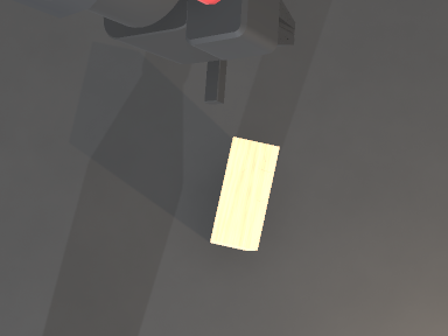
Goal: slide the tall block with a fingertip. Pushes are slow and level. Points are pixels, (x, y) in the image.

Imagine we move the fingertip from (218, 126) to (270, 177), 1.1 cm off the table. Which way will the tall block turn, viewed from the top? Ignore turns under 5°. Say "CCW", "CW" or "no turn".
CW
